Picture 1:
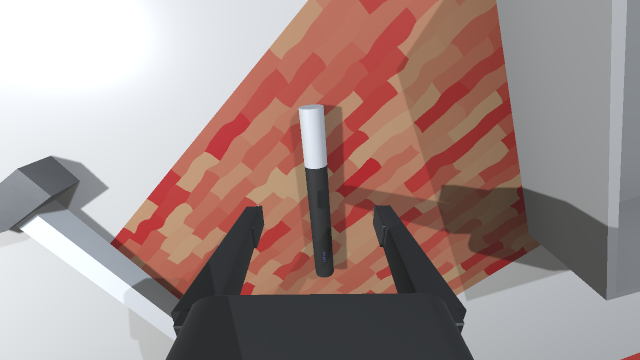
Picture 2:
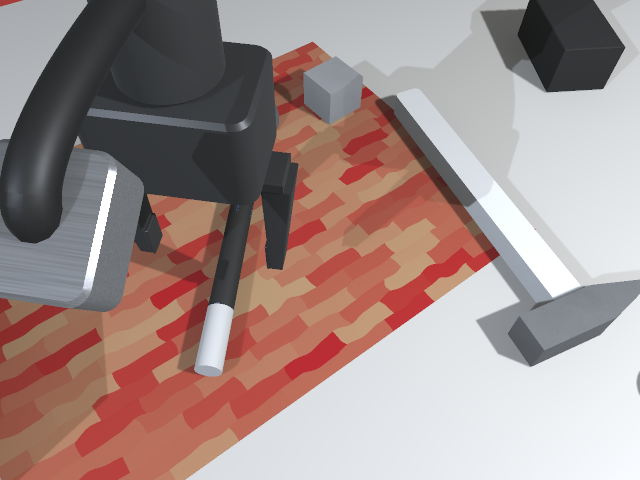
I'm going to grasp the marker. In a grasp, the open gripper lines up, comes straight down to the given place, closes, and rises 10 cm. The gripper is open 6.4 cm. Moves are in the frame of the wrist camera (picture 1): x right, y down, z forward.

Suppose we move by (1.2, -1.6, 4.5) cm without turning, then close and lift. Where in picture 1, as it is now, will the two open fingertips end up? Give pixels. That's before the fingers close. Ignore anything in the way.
(292, 186) and (377, 185)

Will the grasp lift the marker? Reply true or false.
true

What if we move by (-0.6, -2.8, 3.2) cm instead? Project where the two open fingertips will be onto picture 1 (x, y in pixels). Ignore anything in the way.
(264, 168) and (355, 168)

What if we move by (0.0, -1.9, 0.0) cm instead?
(263, 182) and (373, 181)
